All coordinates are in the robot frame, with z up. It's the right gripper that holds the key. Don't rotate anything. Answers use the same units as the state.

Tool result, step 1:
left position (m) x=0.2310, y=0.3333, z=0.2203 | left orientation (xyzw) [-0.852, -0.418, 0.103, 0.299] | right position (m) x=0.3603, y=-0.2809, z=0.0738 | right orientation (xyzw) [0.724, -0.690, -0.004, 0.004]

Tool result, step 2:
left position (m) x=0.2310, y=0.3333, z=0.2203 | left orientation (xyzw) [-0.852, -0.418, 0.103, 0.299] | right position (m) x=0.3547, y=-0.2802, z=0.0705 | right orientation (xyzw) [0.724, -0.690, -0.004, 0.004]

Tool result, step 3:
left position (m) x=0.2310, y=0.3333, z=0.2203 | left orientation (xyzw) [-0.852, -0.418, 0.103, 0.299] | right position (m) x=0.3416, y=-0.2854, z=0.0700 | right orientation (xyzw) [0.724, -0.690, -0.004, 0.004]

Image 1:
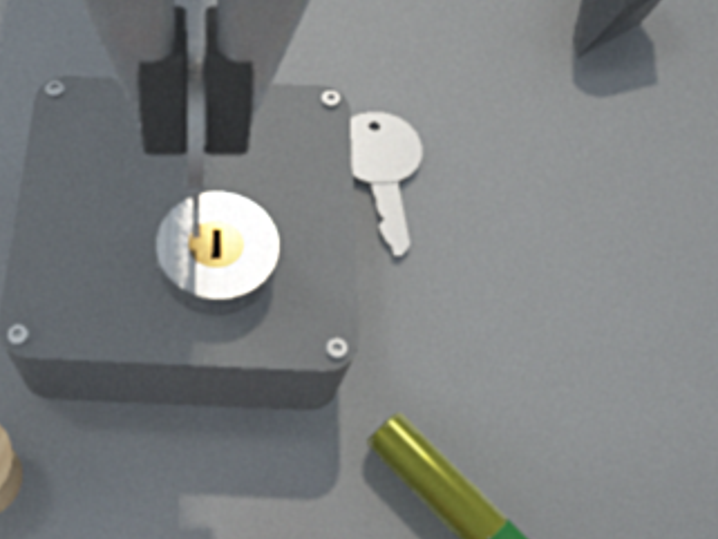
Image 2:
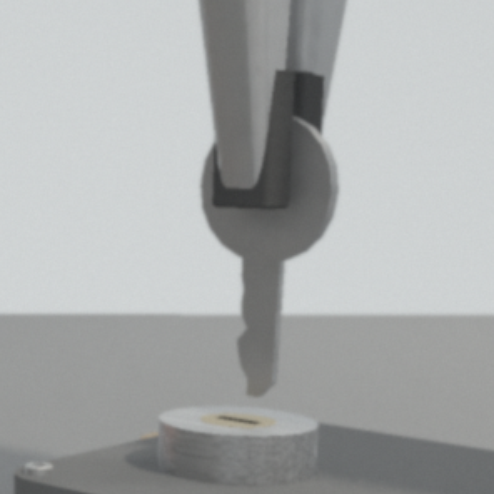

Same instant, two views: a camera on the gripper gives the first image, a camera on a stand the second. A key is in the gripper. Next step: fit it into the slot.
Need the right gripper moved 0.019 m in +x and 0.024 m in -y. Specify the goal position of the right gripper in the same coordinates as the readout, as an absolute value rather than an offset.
x=0.3606, y=-0.3094, z=0.0700
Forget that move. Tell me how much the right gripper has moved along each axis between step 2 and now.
x=-0.0131, y=-0.0052, z=-0.0005
